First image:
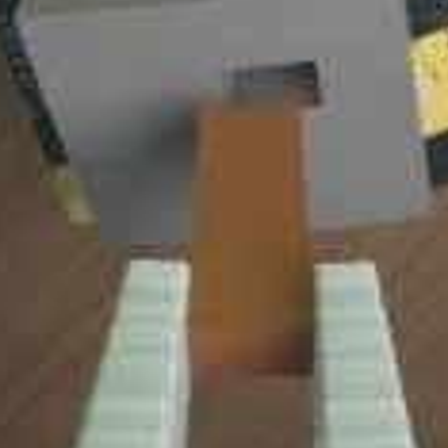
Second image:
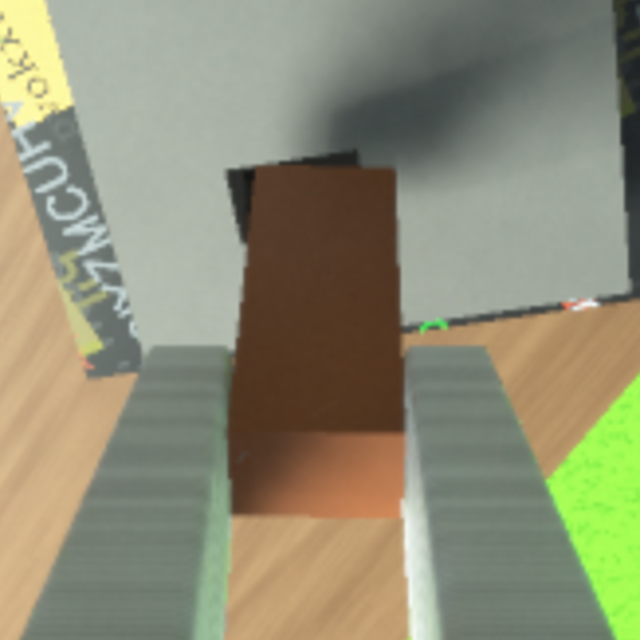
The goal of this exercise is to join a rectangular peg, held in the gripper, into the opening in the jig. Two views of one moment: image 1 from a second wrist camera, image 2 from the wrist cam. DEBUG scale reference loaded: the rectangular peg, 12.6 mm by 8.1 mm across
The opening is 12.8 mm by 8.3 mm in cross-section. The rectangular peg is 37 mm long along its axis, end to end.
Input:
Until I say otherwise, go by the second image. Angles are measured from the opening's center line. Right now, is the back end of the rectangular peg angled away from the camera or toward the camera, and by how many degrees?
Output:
Away from the camera, 4 degrees
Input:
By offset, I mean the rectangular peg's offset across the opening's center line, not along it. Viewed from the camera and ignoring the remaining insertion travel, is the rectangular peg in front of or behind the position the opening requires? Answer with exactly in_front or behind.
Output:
in_front
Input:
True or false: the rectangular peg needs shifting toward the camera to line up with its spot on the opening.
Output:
False
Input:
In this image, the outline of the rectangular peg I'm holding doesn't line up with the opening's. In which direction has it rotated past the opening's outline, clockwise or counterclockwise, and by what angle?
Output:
Clockwise, 10°.
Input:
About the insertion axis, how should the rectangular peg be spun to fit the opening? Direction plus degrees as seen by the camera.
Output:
CCW 10°
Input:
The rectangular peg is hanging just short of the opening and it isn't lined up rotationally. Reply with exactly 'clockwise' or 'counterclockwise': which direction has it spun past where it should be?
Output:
clockwise
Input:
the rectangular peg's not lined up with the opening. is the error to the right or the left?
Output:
to the right
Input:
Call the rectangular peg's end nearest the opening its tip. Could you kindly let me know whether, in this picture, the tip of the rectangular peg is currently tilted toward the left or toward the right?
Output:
The tip is tilted toward the right.
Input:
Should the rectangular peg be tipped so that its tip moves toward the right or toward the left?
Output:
Its tip should move toward the left.
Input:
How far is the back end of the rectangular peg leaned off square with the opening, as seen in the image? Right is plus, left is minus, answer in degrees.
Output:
-2°
